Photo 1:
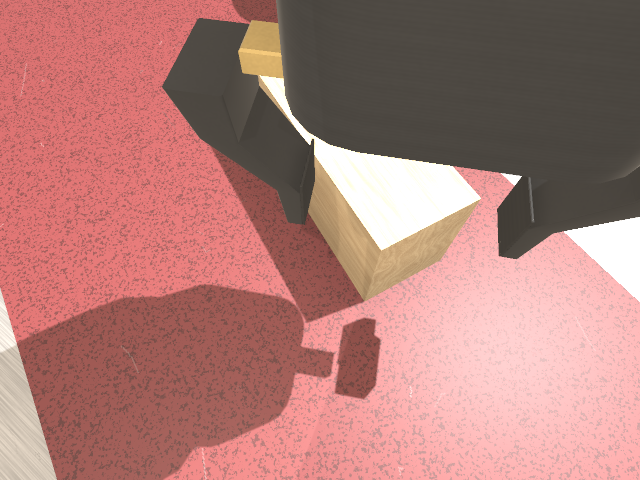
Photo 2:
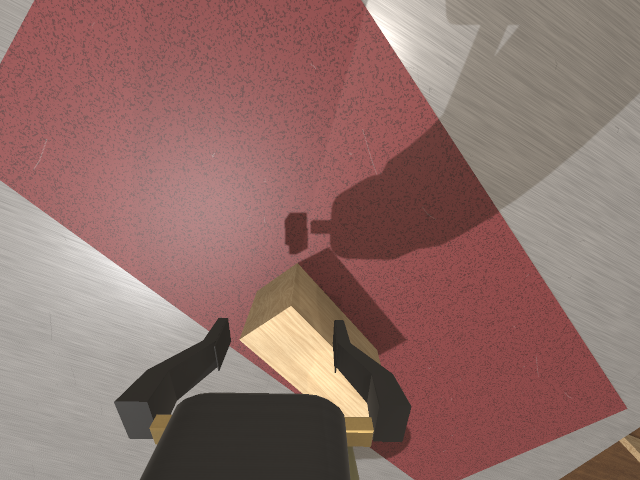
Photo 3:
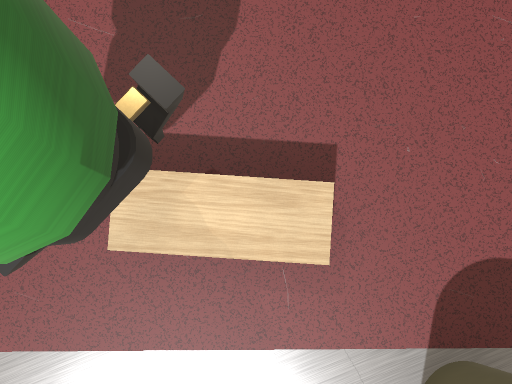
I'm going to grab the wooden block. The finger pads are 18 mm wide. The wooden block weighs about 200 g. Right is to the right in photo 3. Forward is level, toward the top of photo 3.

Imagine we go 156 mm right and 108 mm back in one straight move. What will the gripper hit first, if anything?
Nothing
